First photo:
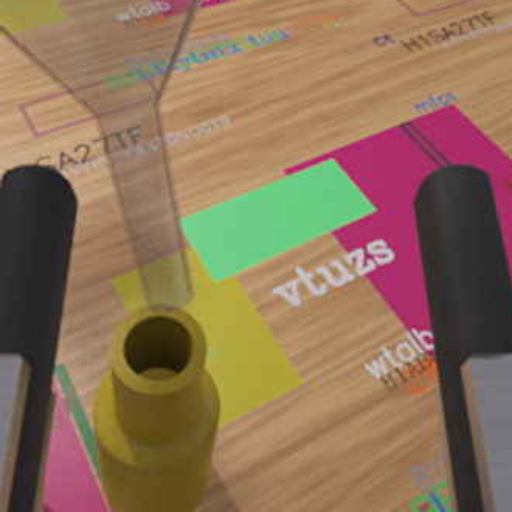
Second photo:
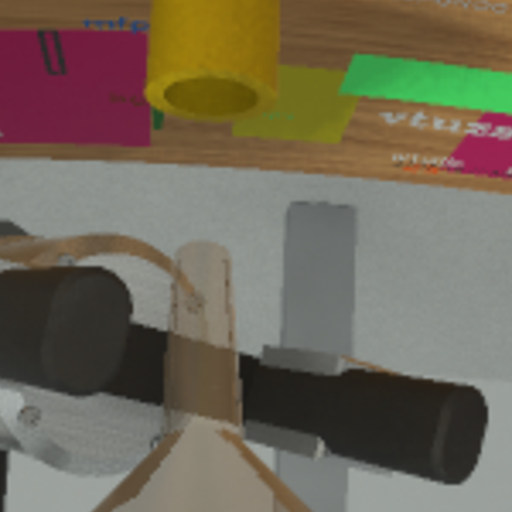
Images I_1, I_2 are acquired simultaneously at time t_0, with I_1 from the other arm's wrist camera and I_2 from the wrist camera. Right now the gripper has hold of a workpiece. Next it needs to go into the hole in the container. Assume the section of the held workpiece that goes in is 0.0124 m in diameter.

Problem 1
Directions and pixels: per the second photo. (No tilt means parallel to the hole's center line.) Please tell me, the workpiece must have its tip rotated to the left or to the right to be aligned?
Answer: To the right.

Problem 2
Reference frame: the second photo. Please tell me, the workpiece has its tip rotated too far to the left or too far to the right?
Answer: Too far to the left.

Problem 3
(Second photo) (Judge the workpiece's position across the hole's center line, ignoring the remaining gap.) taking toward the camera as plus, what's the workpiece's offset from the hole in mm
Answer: -5 mm

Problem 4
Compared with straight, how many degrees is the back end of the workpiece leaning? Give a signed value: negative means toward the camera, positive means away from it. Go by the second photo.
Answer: -32°

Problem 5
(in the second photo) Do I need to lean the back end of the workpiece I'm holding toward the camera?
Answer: No.

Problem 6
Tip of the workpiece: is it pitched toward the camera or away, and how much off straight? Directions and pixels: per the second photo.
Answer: Away, 32°
